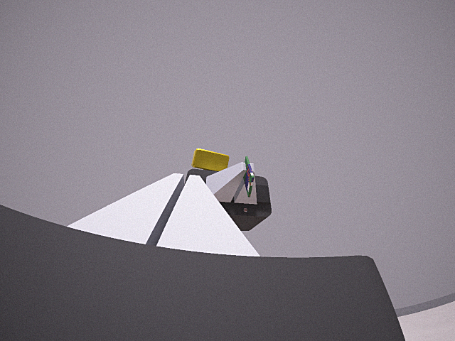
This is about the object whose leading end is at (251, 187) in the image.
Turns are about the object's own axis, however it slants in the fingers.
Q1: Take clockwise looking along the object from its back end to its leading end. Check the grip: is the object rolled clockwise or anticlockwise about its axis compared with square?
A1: Clockwise
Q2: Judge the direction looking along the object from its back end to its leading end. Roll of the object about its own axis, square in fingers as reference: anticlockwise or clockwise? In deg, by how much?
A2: 10.1° clockwise
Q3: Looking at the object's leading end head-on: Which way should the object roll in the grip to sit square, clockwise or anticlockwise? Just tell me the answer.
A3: Clockwise
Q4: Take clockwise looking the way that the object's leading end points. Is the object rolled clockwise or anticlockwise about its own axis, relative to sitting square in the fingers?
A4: Clockwise
